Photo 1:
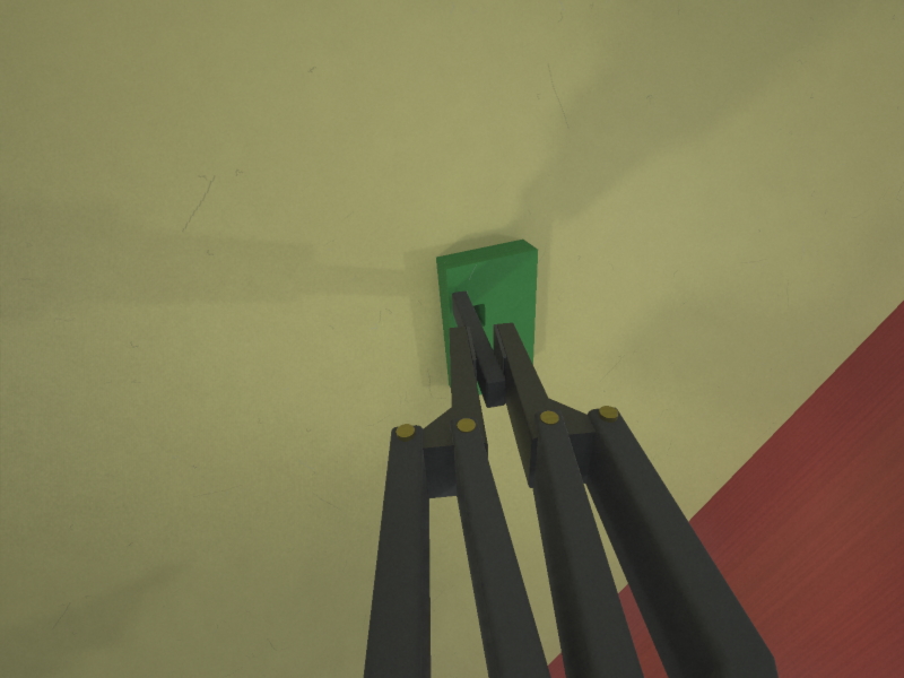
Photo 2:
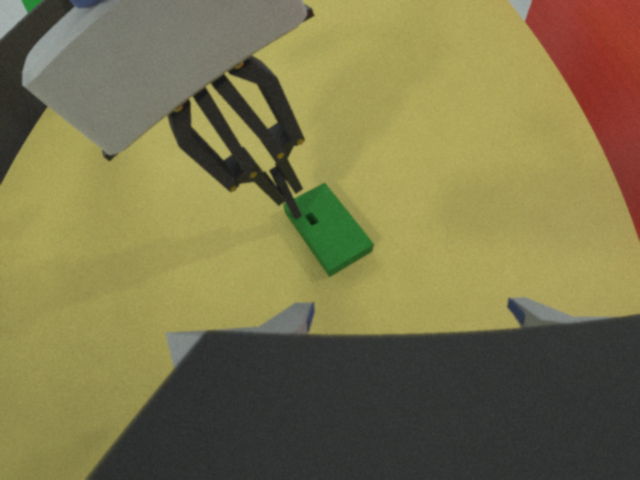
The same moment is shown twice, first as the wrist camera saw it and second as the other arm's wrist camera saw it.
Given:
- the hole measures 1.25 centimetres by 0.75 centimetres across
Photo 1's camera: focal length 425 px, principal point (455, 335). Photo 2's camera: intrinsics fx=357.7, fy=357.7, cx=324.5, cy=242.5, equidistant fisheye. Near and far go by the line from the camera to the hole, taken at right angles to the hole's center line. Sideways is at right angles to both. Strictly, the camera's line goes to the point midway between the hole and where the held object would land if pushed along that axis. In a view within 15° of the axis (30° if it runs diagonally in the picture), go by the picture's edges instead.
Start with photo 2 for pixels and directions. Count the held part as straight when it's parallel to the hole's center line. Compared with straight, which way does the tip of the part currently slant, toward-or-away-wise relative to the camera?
Away from the camera

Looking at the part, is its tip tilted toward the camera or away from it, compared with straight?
away

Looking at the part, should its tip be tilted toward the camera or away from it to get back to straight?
toward

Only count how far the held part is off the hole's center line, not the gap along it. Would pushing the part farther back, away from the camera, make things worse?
Yes

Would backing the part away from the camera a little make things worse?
Yes

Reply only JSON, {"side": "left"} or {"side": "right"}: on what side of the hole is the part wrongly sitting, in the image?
{"side": "left"}

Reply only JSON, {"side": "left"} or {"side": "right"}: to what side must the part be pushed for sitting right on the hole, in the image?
{"side": "right"}

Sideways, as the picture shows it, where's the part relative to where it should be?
Too far left

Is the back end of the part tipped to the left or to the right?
left

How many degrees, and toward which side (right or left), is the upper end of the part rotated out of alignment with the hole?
9° to the left

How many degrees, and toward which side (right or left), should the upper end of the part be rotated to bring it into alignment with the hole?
9° to the right
